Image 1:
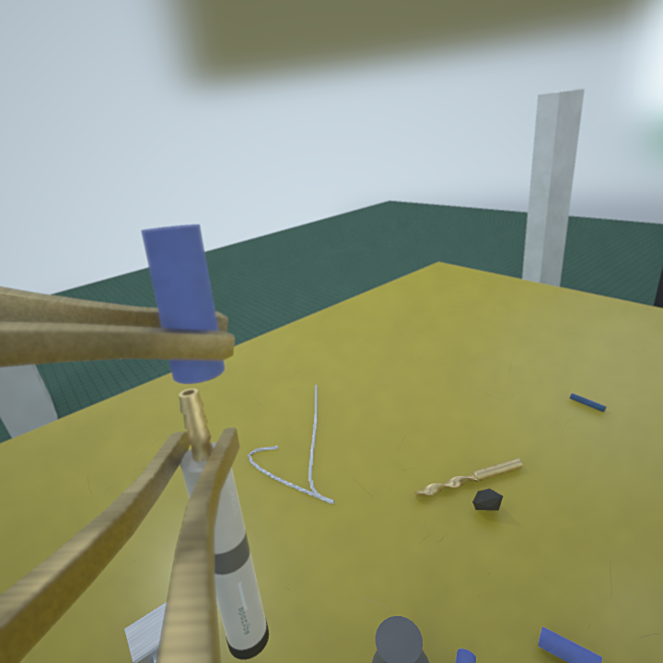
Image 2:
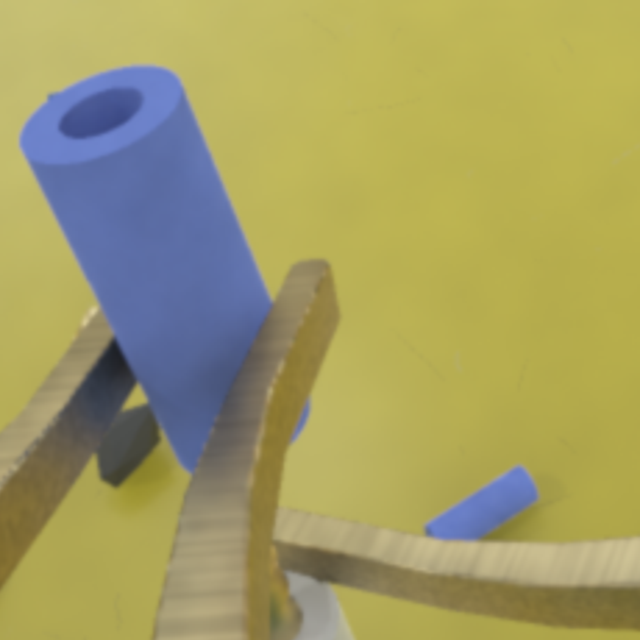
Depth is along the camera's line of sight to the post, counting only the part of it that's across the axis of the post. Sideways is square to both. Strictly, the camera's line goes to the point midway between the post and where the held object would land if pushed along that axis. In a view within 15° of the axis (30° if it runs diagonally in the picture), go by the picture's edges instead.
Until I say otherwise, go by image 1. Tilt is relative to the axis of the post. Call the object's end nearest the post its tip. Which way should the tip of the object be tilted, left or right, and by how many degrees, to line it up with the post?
Right, 2 degrees
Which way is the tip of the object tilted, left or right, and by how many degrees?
Left, 2 degrees
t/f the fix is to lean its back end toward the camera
true
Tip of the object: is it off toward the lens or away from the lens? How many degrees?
Toward the lens, 2°
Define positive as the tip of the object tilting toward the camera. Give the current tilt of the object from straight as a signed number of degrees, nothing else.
2
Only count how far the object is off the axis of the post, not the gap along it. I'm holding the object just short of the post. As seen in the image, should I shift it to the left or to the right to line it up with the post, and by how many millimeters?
To the left, 3.0 mm
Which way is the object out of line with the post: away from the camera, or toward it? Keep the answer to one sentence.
It is out of line toward the camera.
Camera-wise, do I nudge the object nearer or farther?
farther
